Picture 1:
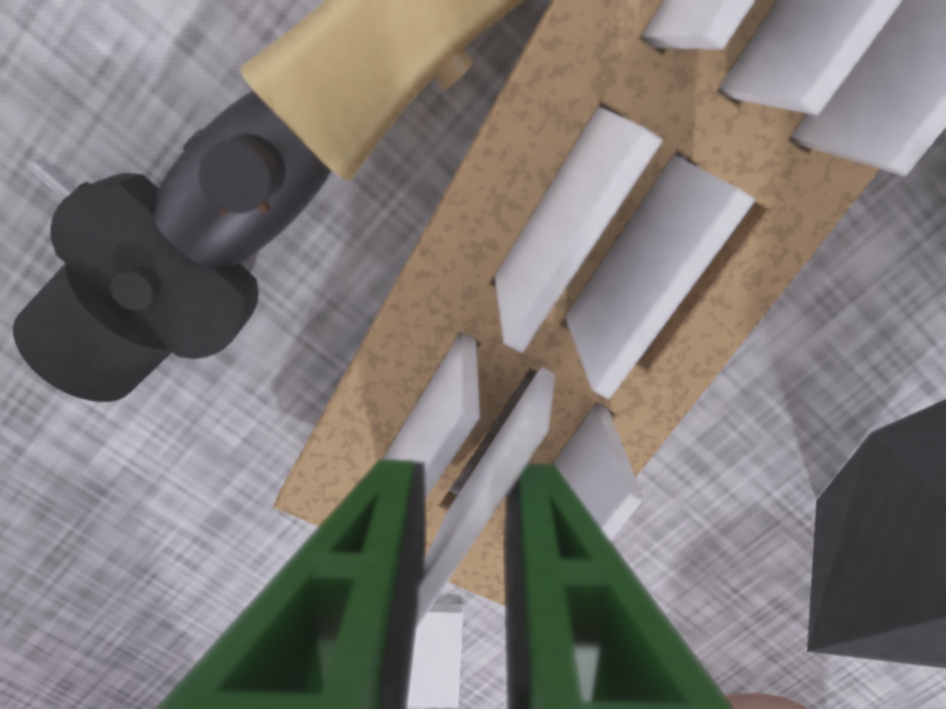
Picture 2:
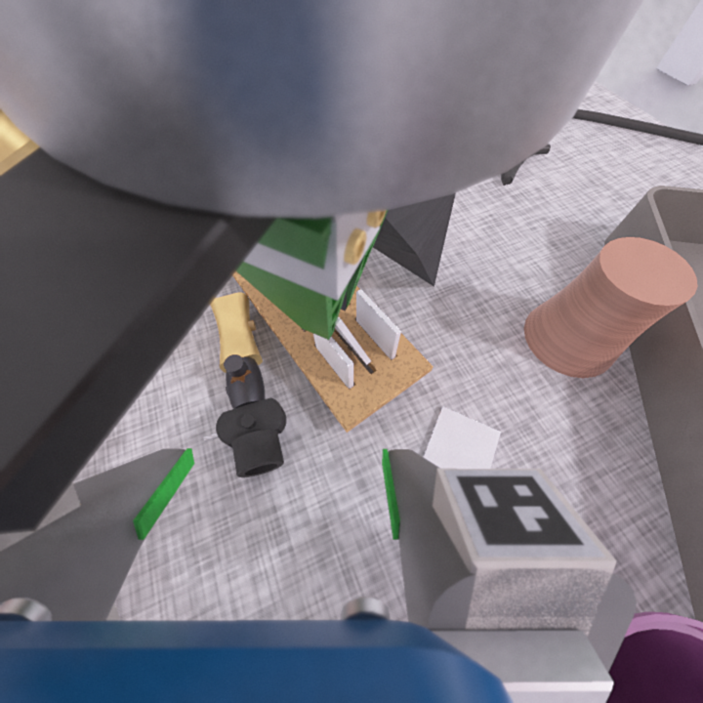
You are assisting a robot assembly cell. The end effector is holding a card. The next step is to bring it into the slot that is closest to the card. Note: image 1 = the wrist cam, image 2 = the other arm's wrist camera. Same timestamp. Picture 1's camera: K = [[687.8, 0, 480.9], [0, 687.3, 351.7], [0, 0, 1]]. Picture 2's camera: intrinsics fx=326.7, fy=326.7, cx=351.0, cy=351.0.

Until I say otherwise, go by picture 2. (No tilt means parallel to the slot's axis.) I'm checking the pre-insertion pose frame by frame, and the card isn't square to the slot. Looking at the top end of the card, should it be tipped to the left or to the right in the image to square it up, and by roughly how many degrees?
To the right, about 19°
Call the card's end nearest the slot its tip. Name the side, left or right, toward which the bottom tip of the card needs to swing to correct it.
left
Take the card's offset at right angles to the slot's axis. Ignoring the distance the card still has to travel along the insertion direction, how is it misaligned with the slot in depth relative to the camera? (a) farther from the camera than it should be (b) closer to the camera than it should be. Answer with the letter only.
a
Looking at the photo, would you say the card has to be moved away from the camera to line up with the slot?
No
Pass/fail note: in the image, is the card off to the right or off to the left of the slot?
Off to the left
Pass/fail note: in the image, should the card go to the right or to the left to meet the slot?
To the right
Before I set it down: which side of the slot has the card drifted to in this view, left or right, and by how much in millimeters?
Left, 1.2 millimeters
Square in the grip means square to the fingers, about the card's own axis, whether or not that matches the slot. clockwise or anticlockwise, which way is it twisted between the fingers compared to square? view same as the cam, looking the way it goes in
clockwise
